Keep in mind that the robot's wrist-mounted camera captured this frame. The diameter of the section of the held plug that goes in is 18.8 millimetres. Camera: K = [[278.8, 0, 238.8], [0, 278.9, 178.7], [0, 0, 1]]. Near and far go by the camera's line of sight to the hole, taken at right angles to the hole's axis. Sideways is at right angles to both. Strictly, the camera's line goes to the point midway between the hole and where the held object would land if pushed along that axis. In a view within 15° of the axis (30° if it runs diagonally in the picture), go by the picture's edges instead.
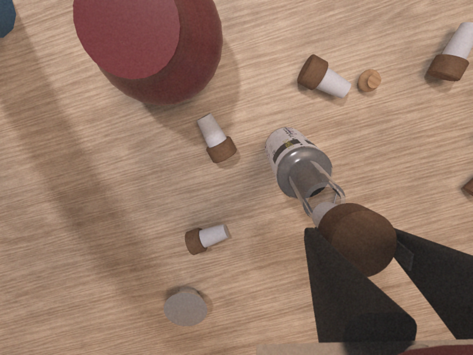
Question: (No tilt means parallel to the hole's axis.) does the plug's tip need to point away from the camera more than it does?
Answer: no
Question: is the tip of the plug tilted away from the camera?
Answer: yes
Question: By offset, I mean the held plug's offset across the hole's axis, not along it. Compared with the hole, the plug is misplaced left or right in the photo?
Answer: Left
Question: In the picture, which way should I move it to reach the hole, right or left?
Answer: right
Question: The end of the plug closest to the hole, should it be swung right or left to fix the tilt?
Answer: It should be swung right.
